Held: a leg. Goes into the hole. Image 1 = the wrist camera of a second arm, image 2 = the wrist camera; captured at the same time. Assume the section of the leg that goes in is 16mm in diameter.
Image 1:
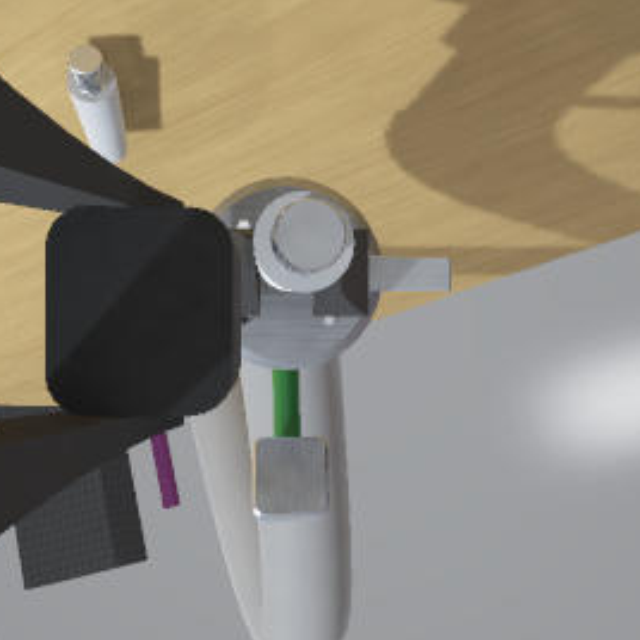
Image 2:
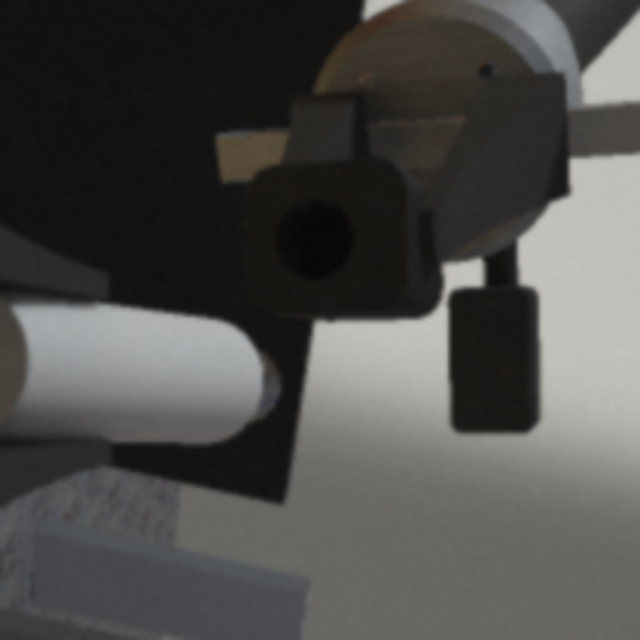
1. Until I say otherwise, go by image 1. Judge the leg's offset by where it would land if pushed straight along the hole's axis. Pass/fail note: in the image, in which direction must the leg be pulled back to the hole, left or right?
Left
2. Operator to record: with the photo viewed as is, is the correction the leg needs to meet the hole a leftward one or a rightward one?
Leftward
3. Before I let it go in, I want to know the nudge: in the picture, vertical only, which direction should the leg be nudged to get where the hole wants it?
Down
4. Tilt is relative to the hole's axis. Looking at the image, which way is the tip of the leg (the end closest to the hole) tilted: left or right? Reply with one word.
right
